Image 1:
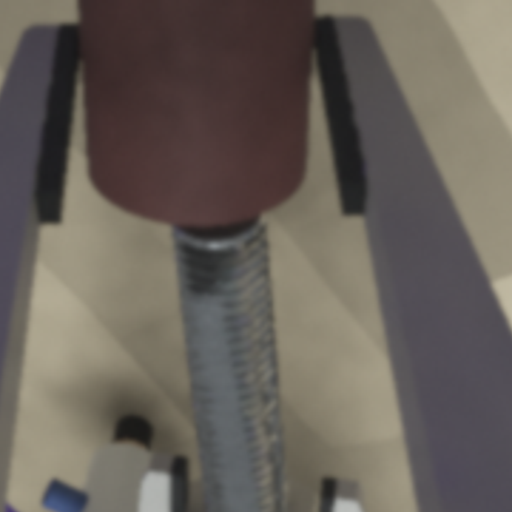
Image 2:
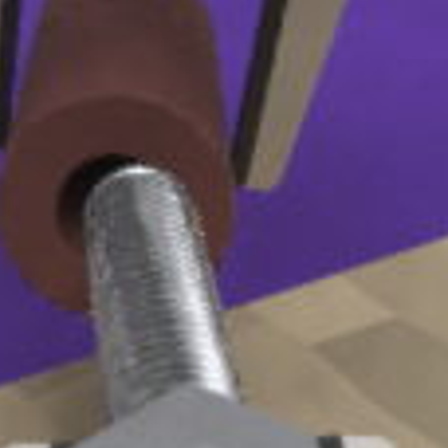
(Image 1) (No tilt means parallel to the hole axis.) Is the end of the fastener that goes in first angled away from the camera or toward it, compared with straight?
toward

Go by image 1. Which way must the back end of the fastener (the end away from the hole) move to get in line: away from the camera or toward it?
Toward it

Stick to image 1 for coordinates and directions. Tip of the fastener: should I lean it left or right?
Right.

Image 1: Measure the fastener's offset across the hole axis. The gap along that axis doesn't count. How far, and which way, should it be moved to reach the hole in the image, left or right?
2.5 mm left

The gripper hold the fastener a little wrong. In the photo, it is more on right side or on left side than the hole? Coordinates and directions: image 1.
Right side

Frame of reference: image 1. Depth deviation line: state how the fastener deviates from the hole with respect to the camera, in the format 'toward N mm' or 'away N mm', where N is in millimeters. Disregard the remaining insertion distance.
toward 1.8 mm

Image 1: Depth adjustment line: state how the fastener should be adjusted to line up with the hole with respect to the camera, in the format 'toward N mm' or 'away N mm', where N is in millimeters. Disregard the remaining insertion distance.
away 1.8 mm
